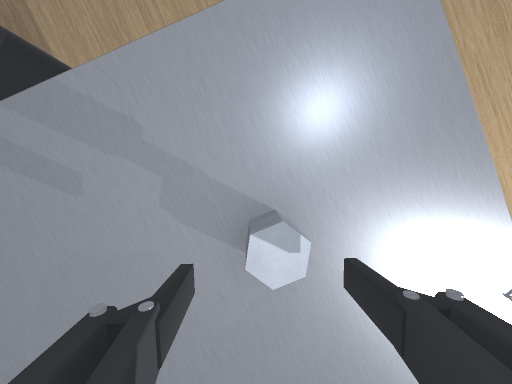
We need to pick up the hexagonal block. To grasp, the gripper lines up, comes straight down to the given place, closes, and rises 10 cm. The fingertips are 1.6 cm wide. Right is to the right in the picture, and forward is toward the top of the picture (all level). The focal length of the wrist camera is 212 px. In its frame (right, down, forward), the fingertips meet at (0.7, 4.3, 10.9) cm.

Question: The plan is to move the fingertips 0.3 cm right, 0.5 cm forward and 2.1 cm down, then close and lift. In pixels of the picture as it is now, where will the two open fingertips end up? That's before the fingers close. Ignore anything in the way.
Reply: (208, 254) and (334, 249)

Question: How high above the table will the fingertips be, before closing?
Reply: 3.5 cm

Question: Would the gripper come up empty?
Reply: No.
